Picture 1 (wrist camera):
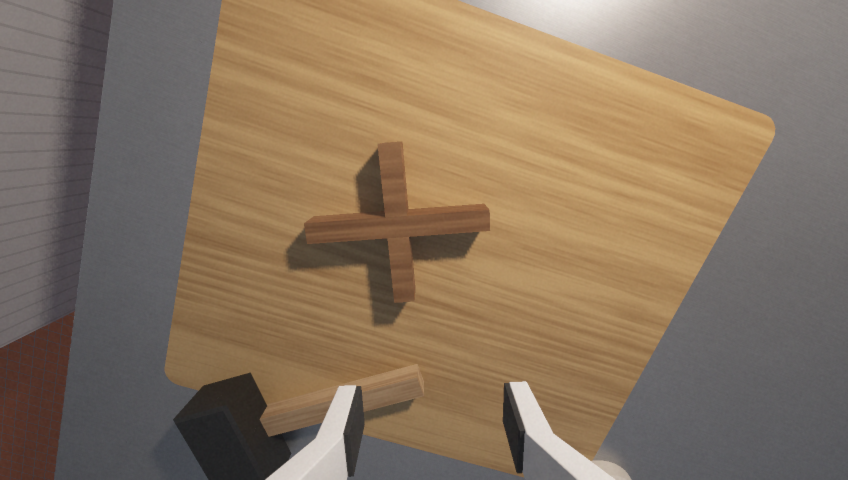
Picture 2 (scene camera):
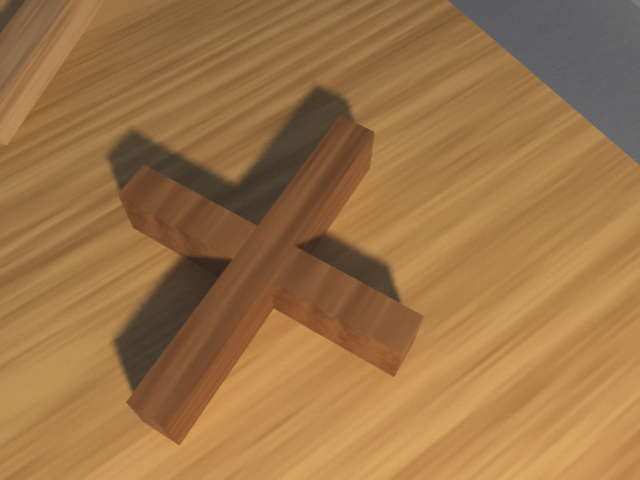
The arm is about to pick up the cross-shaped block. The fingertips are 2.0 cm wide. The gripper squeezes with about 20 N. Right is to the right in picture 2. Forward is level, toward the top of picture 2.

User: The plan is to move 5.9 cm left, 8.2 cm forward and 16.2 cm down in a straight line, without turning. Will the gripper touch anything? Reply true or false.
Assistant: false
